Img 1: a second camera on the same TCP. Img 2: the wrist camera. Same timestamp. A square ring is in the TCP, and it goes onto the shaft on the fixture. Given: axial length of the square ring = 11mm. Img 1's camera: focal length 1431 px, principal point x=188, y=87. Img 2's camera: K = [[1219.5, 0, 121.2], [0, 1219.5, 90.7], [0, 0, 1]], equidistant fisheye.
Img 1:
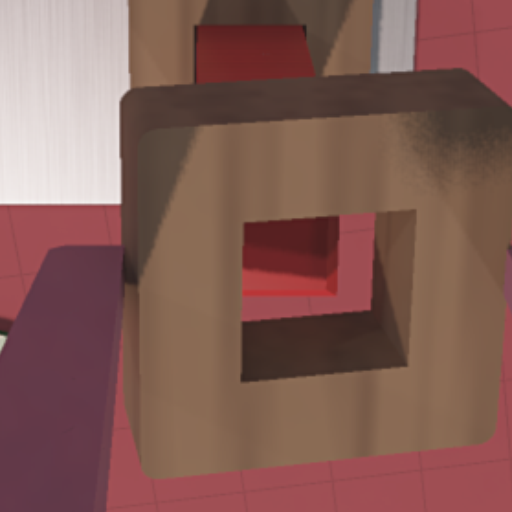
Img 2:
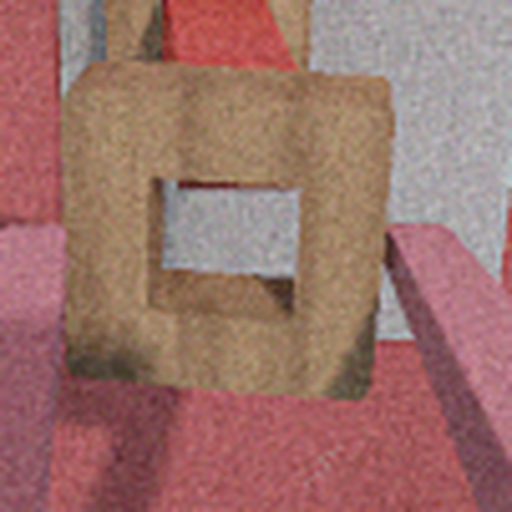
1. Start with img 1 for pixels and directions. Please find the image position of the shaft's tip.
x=270, y=238

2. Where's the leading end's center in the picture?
x=295, y=243

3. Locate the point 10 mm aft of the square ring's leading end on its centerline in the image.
x=325, y=292

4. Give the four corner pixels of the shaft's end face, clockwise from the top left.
x=213, y=185, x=329, y=185, x=326, y=290, x=212, y=290

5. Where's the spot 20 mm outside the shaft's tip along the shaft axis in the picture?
x=282, y=331

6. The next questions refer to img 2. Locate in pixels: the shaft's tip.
x=240, y=138

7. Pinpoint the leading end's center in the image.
x=232, y=210

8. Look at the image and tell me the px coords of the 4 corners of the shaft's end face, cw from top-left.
x=191, y=91, x=291, y=91, x=287, y=184, x=189, y=184

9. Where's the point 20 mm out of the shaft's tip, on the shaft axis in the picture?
x=258, y=207

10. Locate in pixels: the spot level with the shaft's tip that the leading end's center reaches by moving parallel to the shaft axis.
x=224, y=173

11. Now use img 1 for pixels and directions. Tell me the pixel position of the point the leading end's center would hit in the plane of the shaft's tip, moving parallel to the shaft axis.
x=287, y=198

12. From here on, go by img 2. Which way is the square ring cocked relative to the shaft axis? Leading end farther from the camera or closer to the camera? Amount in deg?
farther, 3°

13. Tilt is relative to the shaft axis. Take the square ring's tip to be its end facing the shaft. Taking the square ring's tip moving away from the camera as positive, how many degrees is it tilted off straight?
3°

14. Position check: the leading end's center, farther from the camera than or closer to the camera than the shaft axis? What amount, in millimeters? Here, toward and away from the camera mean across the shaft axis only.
farther, 4 mm

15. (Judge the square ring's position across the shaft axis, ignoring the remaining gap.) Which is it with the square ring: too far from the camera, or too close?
Too far from the camera, 4 mm.

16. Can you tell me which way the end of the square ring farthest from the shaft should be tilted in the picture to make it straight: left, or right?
Right

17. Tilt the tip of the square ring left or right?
Left

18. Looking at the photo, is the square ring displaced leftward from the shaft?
Yes

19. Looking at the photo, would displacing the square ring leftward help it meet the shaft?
No

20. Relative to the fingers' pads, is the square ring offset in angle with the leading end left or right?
right
